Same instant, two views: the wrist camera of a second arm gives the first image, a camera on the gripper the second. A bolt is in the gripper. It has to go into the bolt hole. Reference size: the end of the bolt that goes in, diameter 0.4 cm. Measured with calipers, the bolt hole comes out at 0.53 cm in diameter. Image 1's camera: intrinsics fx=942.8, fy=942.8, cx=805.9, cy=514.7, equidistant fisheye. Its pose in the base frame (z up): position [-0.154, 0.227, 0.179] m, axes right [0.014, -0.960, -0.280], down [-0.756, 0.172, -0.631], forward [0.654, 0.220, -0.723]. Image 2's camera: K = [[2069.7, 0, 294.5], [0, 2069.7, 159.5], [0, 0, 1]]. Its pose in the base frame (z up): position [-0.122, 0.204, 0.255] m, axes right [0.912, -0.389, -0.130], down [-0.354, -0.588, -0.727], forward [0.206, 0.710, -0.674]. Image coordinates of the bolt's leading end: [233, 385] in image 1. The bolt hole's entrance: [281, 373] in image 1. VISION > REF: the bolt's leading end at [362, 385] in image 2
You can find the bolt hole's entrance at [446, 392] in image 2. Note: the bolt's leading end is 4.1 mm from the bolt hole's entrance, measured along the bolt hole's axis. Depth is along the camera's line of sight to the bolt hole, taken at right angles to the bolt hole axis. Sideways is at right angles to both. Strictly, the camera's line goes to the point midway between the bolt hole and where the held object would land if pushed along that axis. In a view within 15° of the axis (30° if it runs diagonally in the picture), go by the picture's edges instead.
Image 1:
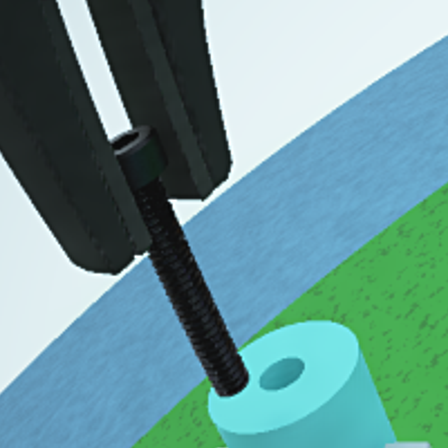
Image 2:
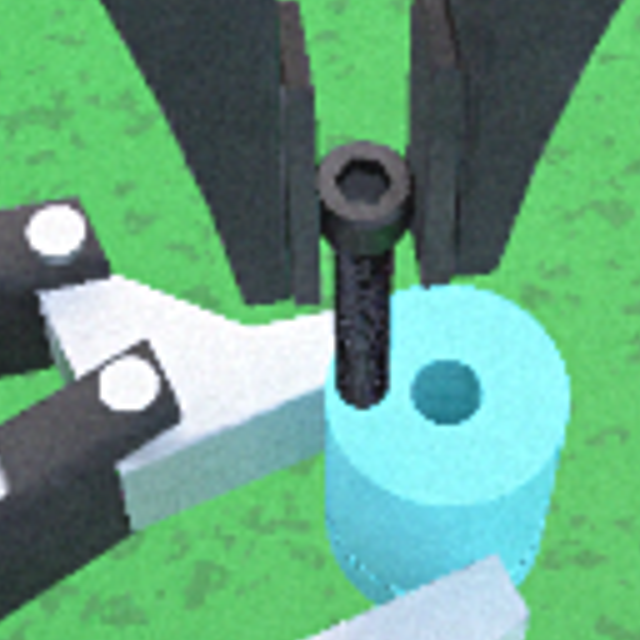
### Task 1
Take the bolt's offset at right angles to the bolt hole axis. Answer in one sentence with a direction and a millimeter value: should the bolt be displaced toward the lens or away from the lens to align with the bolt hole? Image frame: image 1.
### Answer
It should be displaced 3.8 mm away from the lens.

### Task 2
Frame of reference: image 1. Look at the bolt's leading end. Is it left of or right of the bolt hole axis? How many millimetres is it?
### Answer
Left, 5.0 mm

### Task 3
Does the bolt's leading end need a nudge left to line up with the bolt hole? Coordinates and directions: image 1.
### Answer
No
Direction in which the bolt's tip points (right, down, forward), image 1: [0.00, 0.65, 0.76]
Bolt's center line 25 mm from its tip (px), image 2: [363, 201]
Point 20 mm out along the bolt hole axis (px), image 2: [461, 254]
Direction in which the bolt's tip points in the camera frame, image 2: [0.03, 0.53, 0.85]
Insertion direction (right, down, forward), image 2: [0.02, 0.53, 0.85]
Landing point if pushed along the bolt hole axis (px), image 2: [361, 410]
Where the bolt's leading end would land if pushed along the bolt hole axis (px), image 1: [248, 415]
